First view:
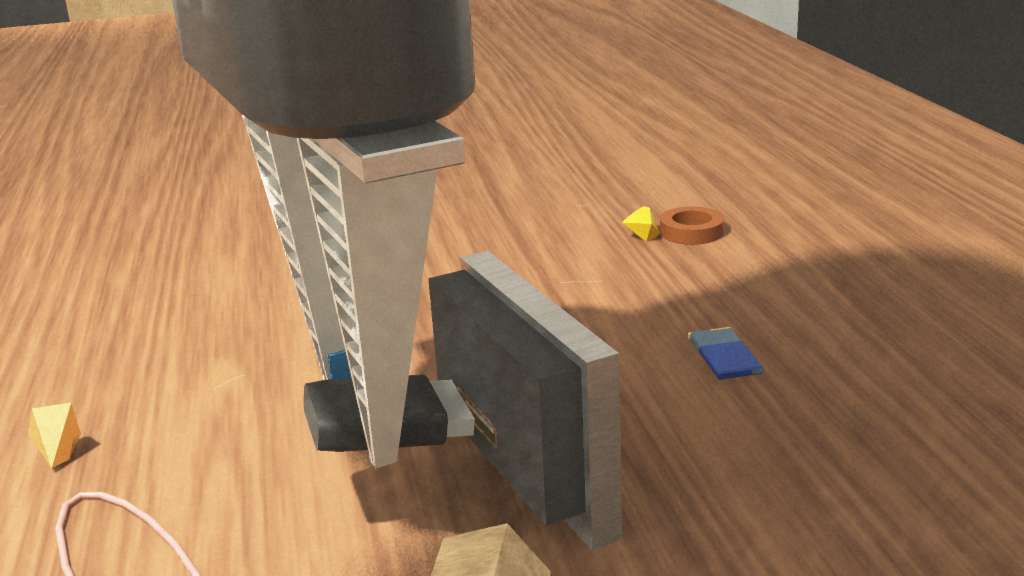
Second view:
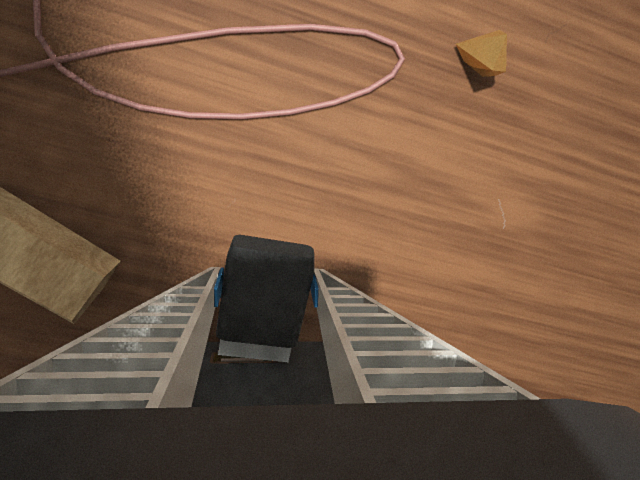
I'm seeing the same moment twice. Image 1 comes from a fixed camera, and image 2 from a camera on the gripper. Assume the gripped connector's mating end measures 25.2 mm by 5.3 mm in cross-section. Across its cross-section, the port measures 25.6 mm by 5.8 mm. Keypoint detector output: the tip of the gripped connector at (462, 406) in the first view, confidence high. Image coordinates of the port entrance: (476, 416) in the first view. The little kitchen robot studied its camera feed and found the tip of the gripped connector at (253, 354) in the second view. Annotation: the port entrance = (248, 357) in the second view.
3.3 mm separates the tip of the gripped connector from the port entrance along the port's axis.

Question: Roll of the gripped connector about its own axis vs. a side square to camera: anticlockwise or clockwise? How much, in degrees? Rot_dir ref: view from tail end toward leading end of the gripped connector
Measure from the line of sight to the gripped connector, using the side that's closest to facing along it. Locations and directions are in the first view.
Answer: clockwise, 28.5°
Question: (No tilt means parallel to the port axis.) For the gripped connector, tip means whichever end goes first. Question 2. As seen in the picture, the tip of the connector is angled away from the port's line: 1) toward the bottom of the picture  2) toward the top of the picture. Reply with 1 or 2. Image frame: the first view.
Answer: 1
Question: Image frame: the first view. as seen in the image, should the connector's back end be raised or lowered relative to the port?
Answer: it should be lowered.
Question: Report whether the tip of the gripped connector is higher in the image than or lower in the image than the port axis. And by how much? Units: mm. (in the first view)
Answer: higher, 4.0 mm
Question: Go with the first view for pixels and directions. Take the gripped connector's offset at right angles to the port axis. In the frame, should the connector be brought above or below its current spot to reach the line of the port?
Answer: Below
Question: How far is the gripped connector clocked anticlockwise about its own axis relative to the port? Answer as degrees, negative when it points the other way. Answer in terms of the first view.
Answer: 0.0
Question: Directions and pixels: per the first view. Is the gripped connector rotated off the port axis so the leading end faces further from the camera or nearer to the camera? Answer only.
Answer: nearer
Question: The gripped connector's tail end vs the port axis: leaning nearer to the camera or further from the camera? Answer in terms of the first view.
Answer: further
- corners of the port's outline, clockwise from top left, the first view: (458, 389), (494, 428), (495, 445), (460, 406)
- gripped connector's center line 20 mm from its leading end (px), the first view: (396, 410)
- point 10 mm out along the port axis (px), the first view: (445, 426)
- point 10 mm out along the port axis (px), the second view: (248, 333)
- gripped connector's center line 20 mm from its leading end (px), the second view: (262, 308)
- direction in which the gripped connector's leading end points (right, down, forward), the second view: [-0.21, 0.89, 0.40]
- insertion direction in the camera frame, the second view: [-0.05, 0.96, 0.27]
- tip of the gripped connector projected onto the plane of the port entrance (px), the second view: (253, 362)
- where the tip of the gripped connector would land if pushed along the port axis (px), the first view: (473, 403)
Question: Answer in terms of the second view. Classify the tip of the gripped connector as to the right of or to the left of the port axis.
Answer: right
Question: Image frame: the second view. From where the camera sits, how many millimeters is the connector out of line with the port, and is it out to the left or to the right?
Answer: 1.9 mm, to the right
